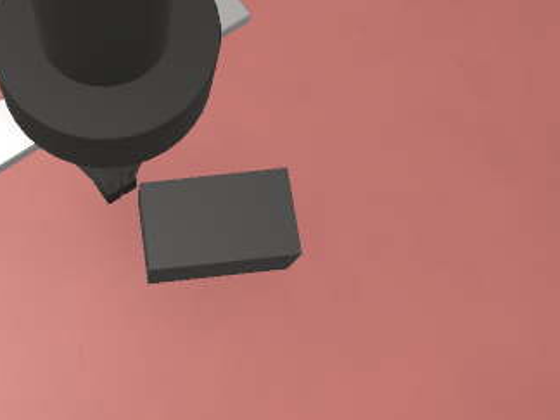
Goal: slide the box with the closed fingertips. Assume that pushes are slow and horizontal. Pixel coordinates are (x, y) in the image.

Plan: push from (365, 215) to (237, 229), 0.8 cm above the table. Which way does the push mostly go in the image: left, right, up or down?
left

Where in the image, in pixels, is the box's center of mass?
(215, 227)

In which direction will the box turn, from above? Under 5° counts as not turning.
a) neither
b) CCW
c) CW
a
